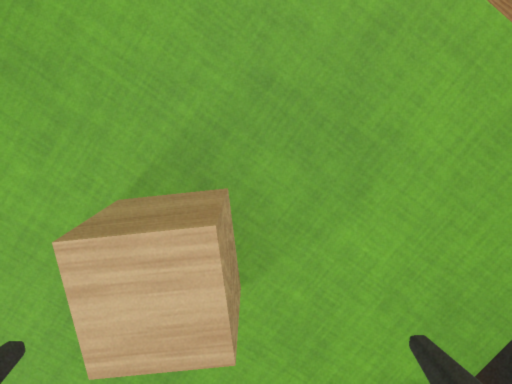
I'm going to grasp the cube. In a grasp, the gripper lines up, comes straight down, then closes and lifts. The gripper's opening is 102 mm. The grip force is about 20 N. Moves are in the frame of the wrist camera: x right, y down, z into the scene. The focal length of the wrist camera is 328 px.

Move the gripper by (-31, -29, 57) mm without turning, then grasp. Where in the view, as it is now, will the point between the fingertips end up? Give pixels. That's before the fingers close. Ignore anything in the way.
(162, 217)

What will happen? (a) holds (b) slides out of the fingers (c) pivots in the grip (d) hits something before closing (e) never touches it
b
